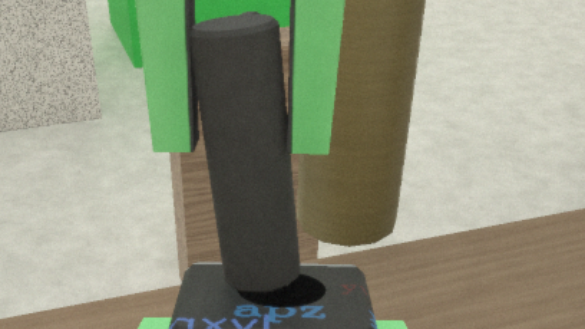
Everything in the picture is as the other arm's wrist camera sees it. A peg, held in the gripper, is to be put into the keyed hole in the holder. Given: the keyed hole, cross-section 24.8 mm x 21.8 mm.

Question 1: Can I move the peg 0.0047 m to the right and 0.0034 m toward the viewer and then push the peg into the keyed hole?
Not yet. Swing the peg's tail end 6.3° to the right and 4.2° away from the viewer, pivoting on its leading end. Turn it 16.4° anticlockwise, as seen from its tail end. Then make that move, and push it straight in.
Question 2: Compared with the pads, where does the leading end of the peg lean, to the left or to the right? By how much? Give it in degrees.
6.2° right
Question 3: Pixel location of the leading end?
(262, 276)
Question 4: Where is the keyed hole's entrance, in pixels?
(281, 288)
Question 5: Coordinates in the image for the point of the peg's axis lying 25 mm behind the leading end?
(251, 180)
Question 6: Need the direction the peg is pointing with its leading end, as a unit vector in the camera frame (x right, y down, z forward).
[0.10, 0.84, 0.53]
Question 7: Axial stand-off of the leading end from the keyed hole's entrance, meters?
0.0018 m
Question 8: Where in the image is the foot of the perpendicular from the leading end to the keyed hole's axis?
(281, 282)
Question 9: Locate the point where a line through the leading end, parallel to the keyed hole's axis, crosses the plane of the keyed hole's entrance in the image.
(262, 283)
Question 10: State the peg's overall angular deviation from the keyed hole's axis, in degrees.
7.5
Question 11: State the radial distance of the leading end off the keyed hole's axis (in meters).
0.0058
